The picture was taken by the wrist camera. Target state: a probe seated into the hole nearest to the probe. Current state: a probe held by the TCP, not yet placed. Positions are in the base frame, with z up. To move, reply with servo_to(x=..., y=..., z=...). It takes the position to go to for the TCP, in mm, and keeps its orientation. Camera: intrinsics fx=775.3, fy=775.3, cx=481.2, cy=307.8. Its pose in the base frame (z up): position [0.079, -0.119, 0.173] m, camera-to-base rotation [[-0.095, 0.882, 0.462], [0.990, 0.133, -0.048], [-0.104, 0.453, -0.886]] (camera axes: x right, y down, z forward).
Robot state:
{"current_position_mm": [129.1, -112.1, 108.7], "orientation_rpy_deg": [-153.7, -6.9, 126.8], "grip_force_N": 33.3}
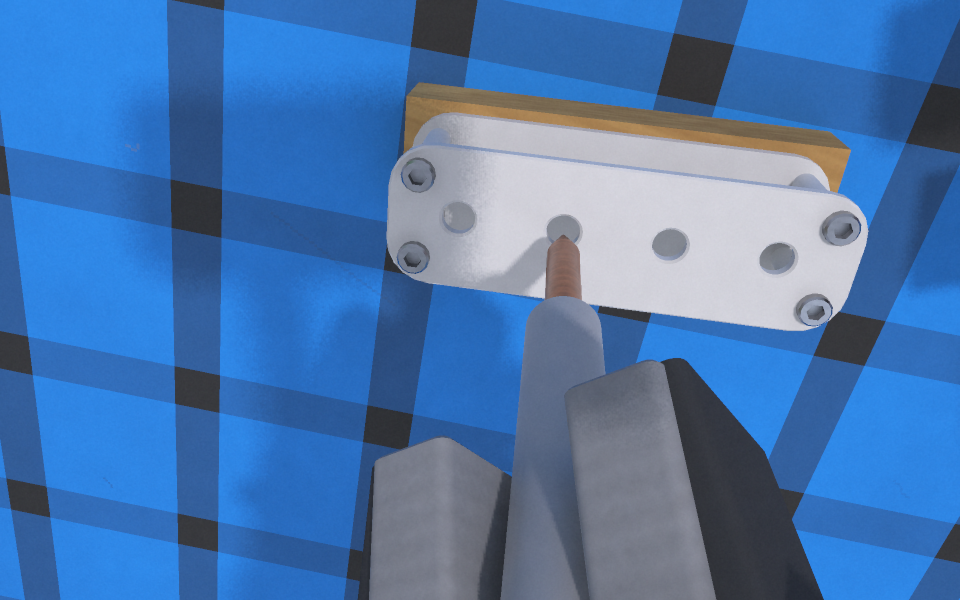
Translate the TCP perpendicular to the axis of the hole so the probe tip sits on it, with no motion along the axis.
servo_to(x=129.0, y=-112.2, z=108.7)

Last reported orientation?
[-153.7, -6.9, 126.8]
